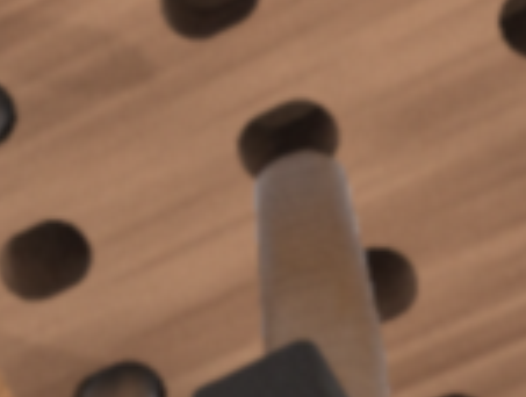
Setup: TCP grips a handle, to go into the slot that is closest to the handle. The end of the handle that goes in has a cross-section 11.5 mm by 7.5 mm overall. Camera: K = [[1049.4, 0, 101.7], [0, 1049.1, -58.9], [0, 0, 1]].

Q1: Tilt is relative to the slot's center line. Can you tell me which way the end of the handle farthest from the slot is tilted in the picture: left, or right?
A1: Right
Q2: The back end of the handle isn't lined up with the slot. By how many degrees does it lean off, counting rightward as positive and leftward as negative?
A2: +1.9°
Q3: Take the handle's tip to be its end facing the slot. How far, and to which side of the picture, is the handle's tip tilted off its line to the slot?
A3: 1.9° to the left
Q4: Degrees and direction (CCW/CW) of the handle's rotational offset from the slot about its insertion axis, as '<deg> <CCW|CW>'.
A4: 8.4 CW
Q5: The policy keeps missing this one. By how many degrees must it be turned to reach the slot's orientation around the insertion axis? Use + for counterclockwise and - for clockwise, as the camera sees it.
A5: 8.4°
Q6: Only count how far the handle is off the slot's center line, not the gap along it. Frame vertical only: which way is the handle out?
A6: Toward the top
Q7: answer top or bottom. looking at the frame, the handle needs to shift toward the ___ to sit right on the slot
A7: bottom
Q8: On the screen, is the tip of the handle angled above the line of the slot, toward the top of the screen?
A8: Yes
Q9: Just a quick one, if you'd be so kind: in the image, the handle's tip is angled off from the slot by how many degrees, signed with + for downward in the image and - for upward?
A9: -13.4°
